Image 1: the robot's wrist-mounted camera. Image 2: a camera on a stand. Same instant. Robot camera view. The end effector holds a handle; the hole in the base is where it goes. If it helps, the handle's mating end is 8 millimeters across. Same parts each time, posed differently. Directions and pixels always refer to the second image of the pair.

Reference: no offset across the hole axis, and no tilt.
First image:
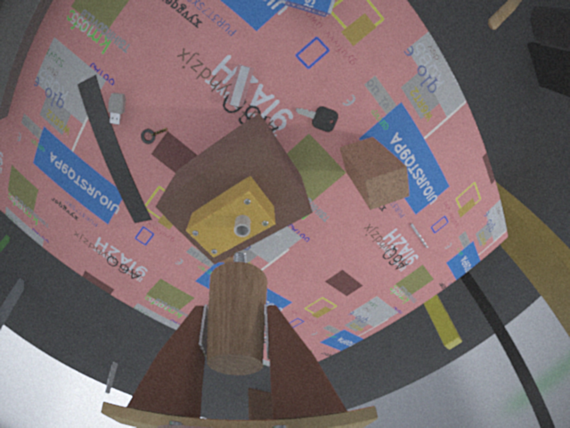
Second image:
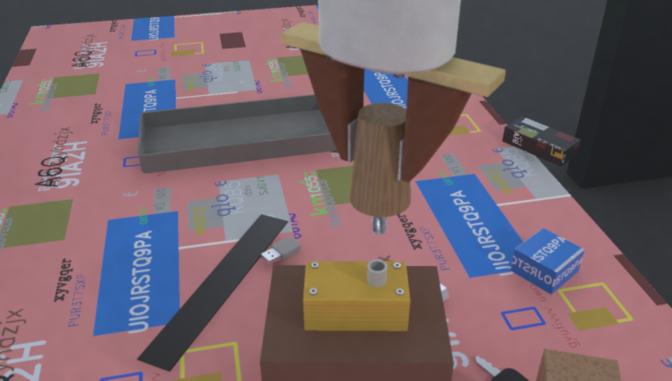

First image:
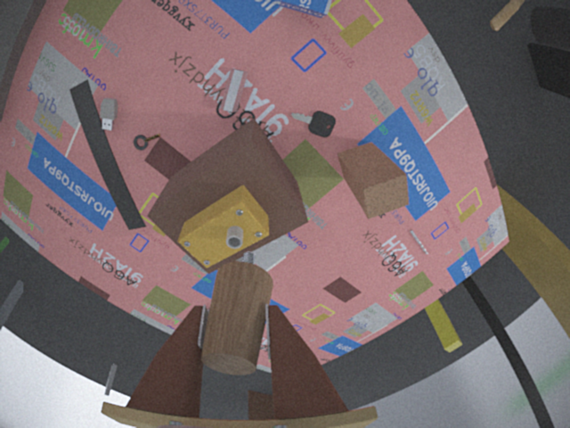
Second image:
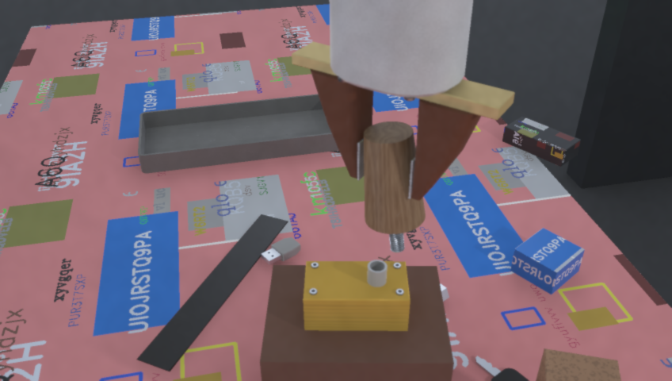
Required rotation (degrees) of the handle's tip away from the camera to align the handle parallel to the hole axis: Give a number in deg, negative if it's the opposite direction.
2.9
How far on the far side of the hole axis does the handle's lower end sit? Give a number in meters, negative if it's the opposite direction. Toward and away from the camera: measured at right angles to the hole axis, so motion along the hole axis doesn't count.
-0.0031
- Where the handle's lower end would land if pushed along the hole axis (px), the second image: (396,270)
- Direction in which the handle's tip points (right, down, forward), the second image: [0.11, 0.85, 0.51]

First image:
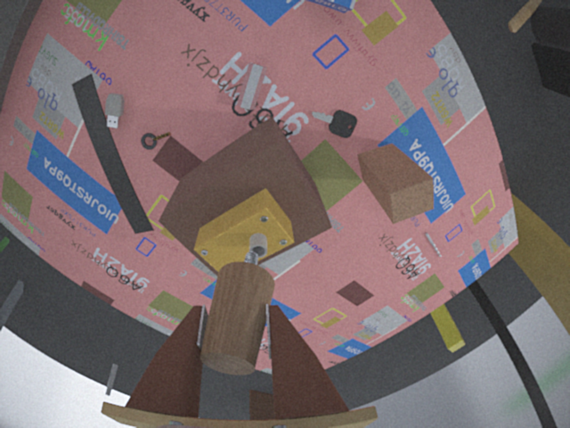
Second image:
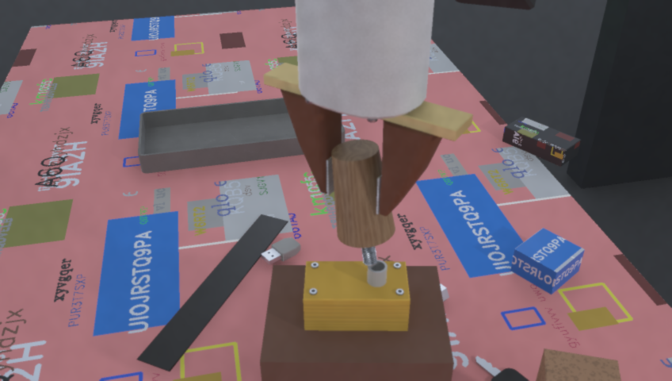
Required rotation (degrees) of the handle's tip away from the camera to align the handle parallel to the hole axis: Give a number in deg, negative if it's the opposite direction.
4.1
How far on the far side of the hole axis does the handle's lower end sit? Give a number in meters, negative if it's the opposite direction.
0.0005
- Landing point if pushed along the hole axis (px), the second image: (370,265)
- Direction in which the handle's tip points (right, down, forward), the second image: [0.14, 0.86, 0.50]

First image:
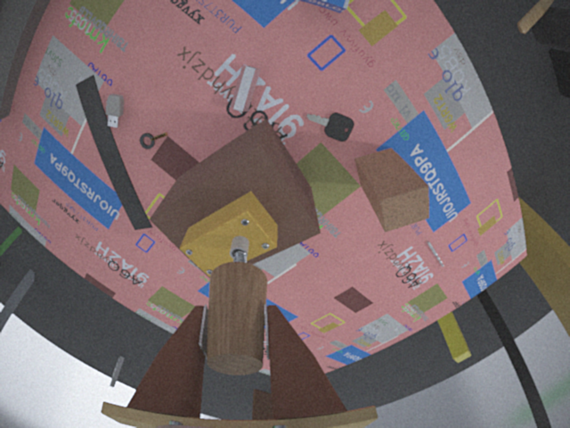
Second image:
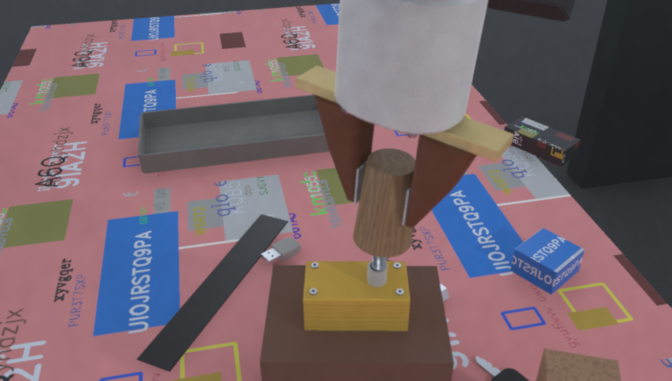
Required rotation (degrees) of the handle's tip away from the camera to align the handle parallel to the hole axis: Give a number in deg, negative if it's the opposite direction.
-2.0
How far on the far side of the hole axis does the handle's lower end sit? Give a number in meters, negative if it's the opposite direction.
-0.0010
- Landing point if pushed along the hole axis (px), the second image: (378,267)
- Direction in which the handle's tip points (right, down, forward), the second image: [-0.05, 0.80, 0.60]
